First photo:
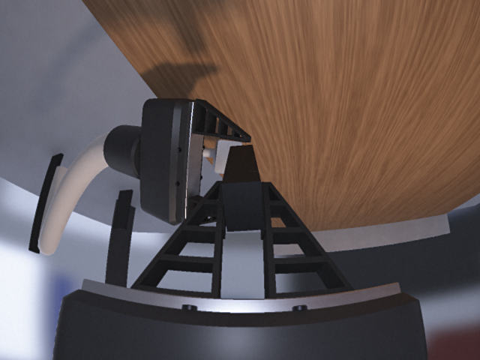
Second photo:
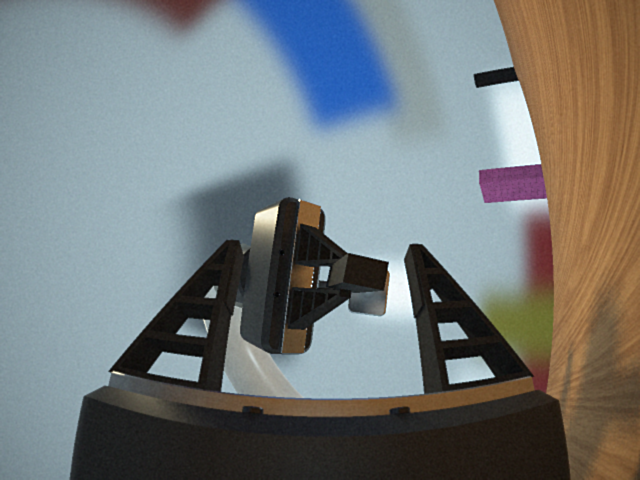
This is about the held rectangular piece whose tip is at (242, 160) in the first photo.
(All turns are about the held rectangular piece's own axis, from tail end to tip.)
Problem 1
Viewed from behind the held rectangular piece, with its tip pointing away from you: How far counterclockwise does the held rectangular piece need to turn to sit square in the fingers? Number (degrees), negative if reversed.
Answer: -5
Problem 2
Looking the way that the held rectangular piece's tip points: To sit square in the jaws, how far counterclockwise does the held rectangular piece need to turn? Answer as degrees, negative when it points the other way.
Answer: -5
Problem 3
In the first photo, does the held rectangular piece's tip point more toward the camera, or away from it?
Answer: Away
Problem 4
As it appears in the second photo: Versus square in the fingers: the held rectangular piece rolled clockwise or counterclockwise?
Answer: Clockwise
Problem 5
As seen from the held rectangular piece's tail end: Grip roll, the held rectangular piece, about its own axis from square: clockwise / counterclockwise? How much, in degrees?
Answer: Counterclockwise, 5°
